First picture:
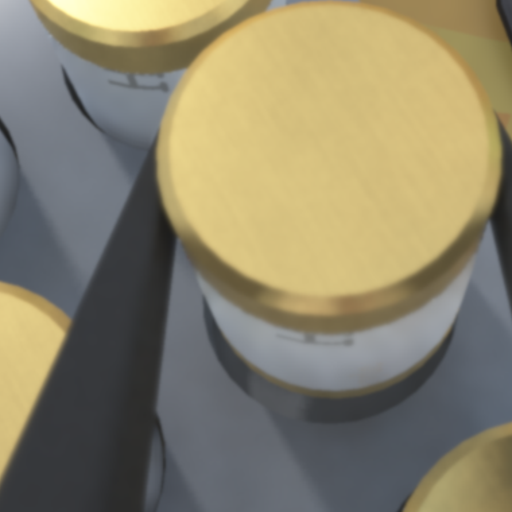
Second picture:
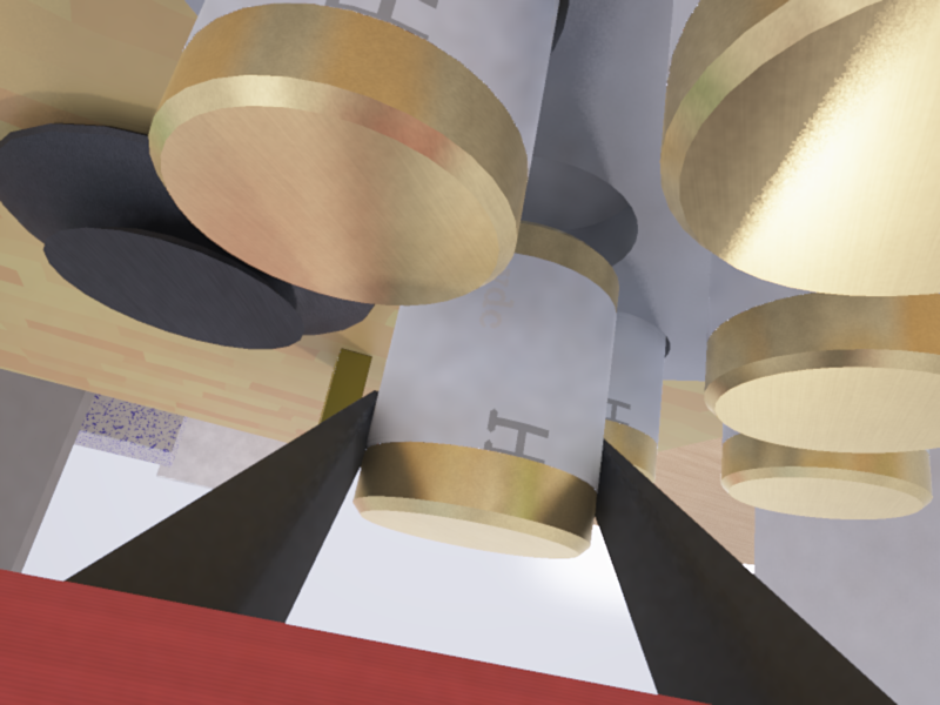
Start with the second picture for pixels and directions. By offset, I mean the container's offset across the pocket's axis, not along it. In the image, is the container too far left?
Yes
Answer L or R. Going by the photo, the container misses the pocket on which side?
L
